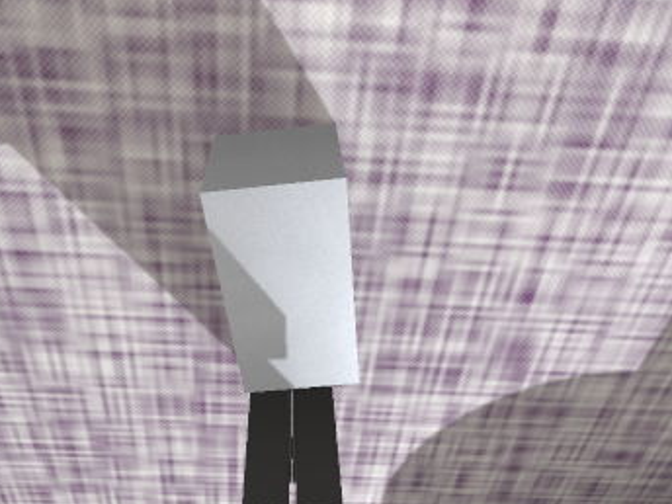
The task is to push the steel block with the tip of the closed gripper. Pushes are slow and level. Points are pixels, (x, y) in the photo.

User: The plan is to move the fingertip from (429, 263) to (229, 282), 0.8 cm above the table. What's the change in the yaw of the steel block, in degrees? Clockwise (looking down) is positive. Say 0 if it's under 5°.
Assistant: 60
